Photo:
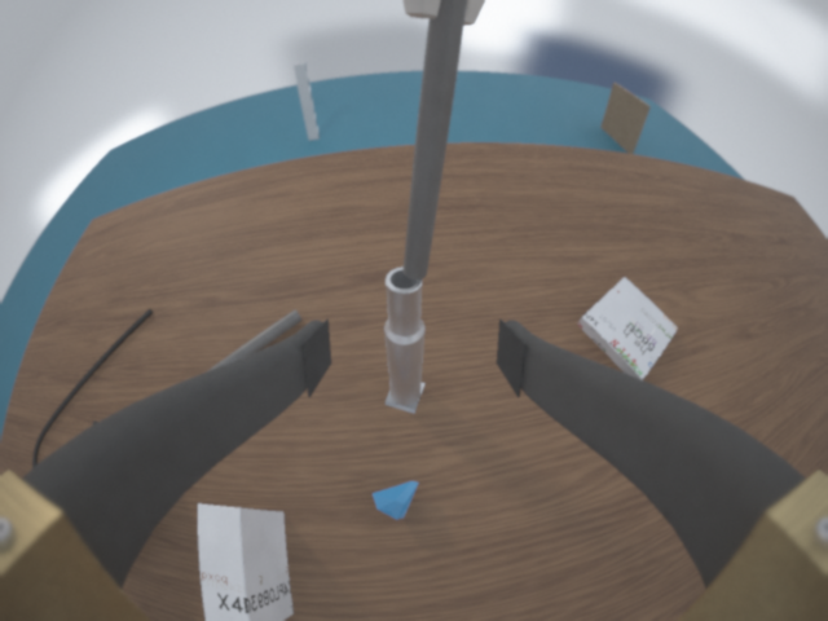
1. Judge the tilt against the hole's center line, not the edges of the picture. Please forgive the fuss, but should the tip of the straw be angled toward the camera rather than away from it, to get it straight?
No

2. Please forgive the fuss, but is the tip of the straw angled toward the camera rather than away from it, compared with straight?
Yes

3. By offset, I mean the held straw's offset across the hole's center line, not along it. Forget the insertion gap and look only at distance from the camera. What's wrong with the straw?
Too far from the camera.

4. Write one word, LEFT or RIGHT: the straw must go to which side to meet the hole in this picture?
LEFT

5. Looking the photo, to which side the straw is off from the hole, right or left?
Right

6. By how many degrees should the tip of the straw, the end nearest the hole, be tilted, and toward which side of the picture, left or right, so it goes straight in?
4° to the right

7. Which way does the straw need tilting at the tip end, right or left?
Right
